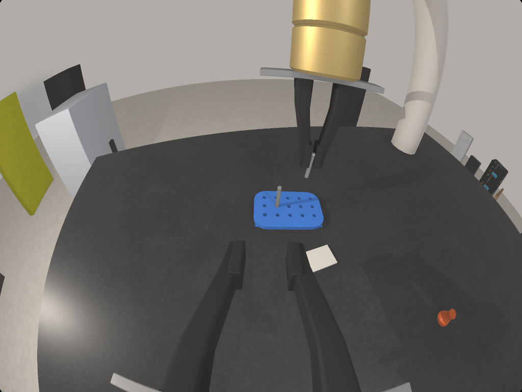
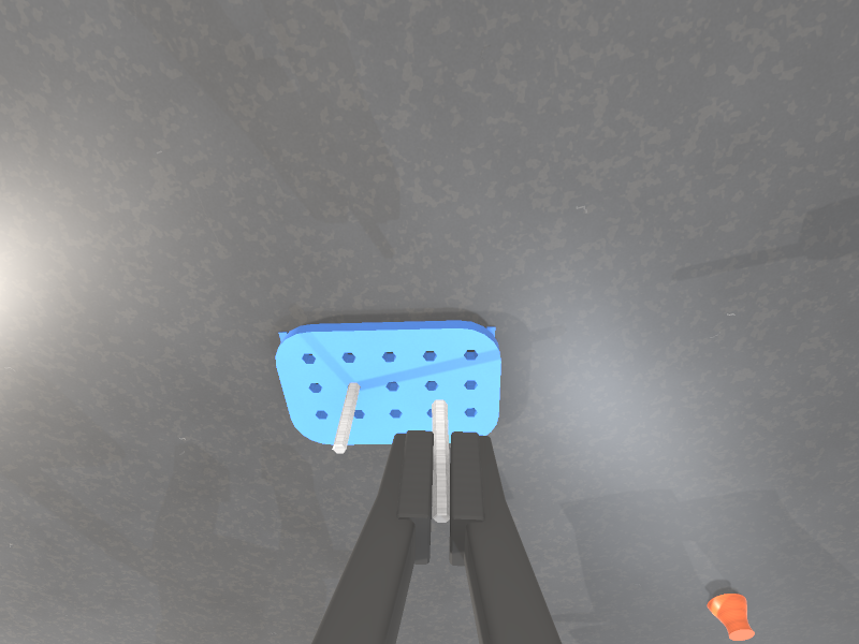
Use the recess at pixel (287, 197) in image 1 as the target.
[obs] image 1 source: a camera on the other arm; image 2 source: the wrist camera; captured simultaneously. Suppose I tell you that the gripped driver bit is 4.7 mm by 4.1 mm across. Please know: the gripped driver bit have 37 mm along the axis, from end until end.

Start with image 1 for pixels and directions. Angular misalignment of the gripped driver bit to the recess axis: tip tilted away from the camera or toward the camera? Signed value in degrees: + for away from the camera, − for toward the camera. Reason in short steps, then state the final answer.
Tip at (306, 176)
30 mm back along its center line: (312, 158)
If it were straight, that would be at (311, 156)
The difference has a component of 1.6 px toward the camera
At about 0.47 px/mm, that's 1.6 / 0.47 = 3.4 mm
Its rear end leans asin(3.4 / 30) = 7° that way, so its tip points away from the camera
Answer: 7
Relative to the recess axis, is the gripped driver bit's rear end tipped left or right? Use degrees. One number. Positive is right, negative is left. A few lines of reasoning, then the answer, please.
Tip at (306, 176)
30 mm back along its center line: (312, 158)
If it were straight, that would be at (311, 156)
The difference has a component of 1.4 px right
At about 0.9 px/mm, that's 1.4 / 0.9 = 1.6 mm
Its rear end leans asin(1.6 / 30) = 3° that way, so its tip points left
Answer: 3
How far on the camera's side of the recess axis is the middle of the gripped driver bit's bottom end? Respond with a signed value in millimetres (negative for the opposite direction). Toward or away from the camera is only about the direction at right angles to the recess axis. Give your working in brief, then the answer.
Image 1: tip at (306, 176), recess at (287, 197)
Image 2: tip at (439, 403), recess at (389, 356)
Let g be the gap along the axis, d the offset away from image 1's camera, and s the offset to the right in image 1
s ≈ 16.6 mm
In image 1 it looks 28.8 mm out along the axis: 0.72 g + 0.7 d - 0.03 s = 28.8
In image 2 it looks 11.6 mm out along the axis: 0.61 g - 0.79 d + 0.05 s = 11.6
Solving: g = 30.8 mm, d = 10.2 mm
Answer: -10.2
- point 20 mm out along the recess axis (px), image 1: (290, 186)
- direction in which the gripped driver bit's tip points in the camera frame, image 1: [-0.06, 0.62, 0.78]
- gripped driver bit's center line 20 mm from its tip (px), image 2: (440, 460)
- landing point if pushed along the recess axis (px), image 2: (440, 343)
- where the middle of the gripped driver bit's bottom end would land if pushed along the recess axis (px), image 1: (301, 195)
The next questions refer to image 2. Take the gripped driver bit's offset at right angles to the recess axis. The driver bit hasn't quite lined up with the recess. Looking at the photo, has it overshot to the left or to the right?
It has overshot to the right.
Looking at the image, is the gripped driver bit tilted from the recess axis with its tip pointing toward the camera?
yes
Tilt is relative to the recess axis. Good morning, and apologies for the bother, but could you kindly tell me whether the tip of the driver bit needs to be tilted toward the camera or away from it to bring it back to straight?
Away
